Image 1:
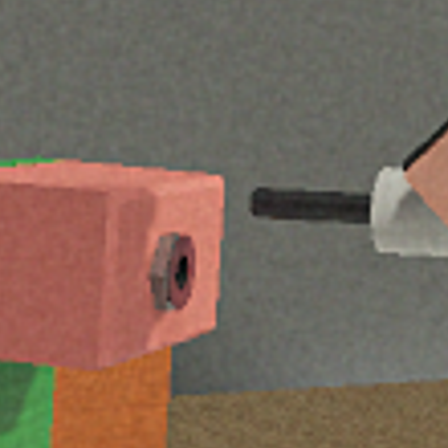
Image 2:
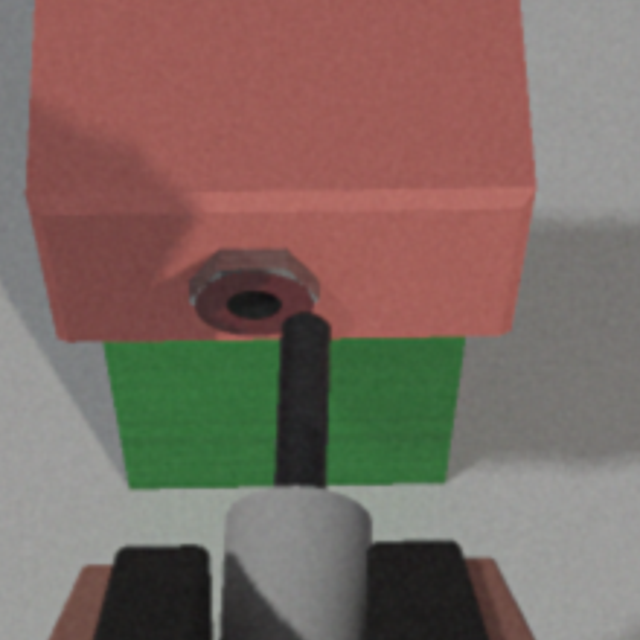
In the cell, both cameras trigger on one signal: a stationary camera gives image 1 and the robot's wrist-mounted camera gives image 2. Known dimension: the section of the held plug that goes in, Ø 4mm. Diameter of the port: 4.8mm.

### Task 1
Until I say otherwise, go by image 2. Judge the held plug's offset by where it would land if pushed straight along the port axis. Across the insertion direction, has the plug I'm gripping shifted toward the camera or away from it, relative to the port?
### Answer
It has shifted toward the camera.
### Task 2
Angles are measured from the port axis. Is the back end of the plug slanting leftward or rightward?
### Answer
It slants leftward.
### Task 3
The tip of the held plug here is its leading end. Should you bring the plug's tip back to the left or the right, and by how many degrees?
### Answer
The left, 3°
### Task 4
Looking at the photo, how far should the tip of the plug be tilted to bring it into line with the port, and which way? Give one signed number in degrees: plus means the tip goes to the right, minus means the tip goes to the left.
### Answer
-3°
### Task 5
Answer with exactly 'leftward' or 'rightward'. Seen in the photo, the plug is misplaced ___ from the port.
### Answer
rightward
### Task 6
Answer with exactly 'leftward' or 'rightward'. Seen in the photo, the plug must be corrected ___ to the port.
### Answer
leftward
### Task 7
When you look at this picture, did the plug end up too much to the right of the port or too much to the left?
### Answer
right
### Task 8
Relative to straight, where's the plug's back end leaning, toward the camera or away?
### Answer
It's leaning toward the camera.
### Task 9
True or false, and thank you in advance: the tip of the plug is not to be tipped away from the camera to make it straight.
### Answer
True
